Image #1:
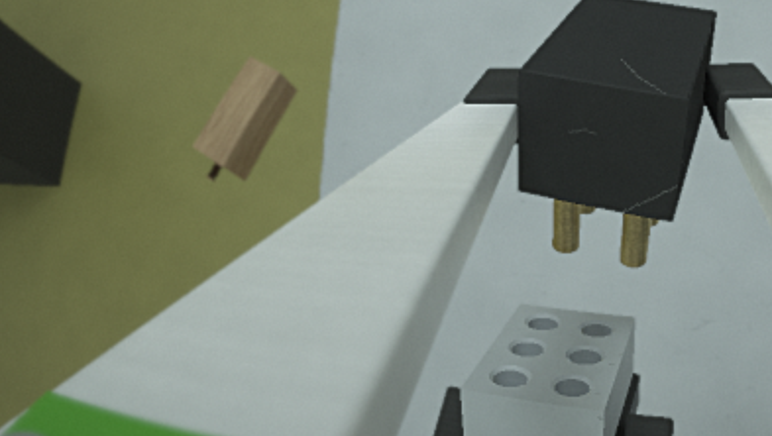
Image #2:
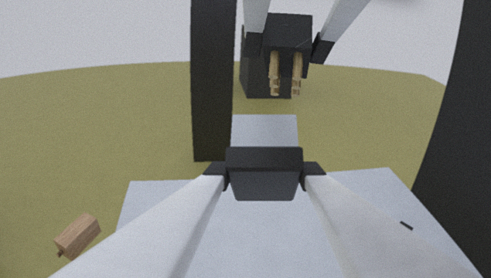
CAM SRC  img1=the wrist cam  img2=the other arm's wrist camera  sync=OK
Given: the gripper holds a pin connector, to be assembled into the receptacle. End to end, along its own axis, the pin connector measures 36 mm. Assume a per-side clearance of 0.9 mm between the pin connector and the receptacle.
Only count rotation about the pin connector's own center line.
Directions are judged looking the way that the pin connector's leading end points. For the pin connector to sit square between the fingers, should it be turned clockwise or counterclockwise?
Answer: Counterclockwise
